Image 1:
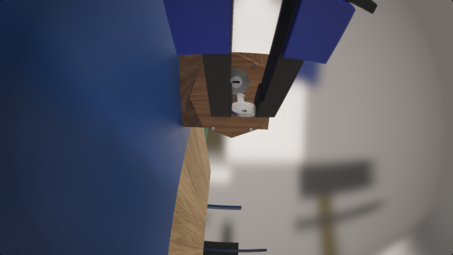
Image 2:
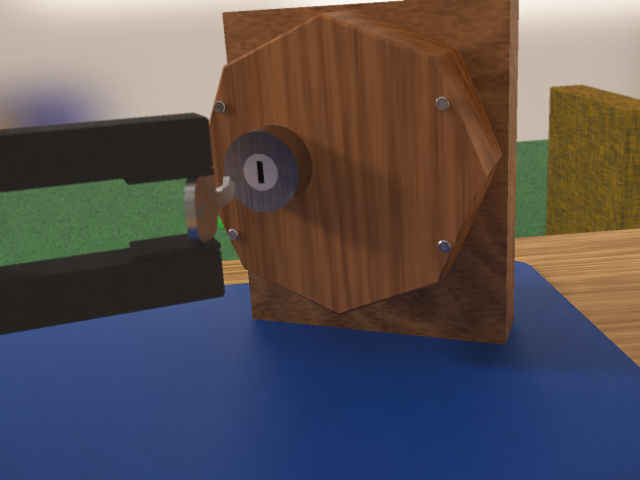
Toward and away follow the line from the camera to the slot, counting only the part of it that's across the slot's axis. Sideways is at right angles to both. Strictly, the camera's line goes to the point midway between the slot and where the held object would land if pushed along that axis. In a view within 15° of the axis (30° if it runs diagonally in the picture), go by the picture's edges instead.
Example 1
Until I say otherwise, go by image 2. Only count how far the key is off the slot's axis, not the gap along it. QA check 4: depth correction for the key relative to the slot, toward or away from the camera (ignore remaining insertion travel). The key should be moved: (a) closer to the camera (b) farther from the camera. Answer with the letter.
b
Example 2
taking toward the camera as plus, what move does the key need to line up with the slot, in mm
-7.9 mm
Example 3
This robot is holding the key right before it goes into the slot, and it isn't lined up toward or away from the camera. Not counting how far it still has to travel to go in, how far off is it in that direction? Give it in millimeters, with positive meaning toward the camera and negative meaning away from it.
+7.9 mm
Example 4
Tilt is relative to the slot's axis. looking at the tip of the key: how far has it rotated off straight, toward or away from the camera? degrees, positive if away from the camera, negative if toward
+12°
